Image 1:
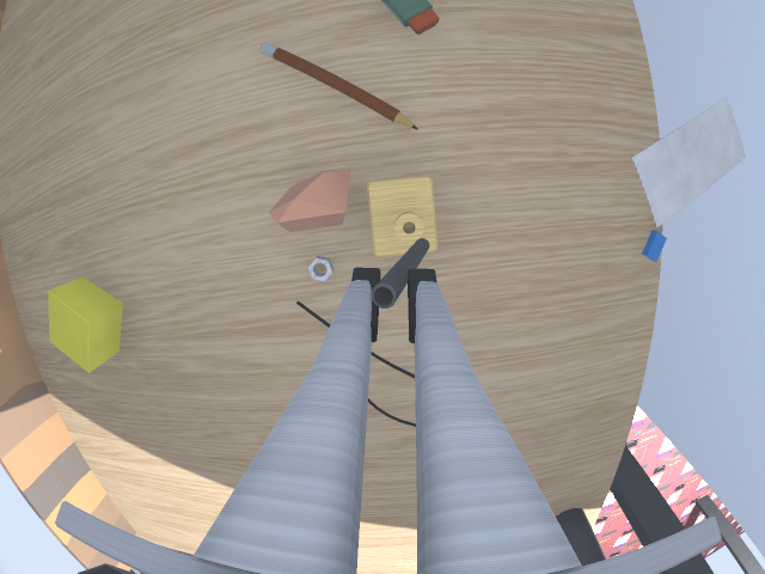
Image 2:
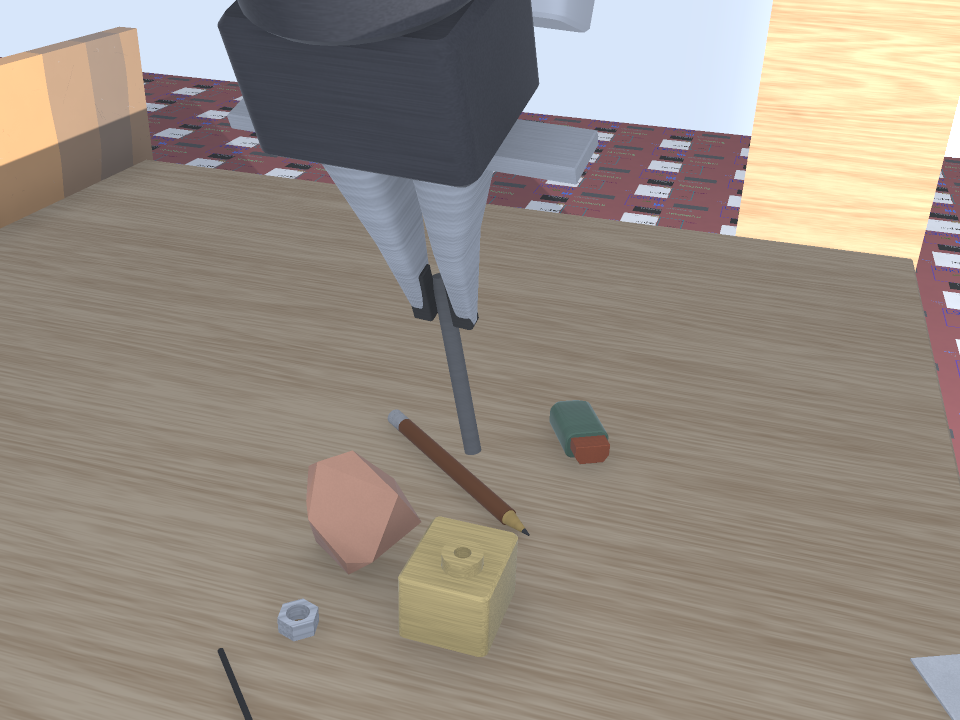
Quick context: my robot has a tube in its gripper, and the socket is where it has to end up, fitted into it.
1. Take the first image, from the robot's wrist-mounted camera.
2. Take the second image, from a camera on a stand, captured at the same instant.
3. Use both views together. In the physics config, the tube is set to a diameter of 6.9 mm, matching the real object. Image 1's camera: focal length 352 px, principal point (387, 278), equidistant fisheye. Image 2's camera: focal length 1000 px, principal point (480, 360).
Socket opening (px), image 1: (409, 227)
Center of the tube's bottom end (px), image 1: (422, 245)
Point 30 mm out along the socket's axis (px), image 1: (411, 235)
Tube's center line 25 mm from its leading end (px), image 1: (413, 256)
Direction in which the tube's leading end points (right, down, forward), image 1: [0.23, -0.26, 0.94]
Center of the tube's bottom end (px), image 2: (473, 450)
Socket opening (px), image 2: (462, 552)
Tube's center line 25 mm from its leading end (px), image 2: (462, 395)
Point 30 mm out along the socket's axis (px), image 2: (464, 495)
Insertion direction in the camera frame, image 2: [-0.03, 0.88, 0.47]
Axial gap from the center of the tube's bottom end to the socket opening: 54.3 mm
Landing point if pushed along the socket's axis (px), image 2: (469, 556)
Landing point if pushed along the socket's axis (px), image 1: (415, 230)
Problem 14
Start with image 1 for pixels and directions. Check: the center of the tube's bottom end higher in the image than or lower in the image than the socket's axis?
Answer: Lower
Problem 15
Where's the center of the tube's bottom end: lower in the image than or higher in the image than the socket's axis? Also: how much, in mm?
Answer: 1.3 mm lower
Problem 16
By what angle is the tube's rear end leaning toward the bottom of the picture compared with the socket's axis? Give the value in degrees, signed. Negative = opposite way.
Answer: 0
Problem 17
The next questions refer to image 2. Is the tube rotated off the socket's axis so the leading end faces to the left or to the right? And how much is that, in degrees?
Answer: 11° right
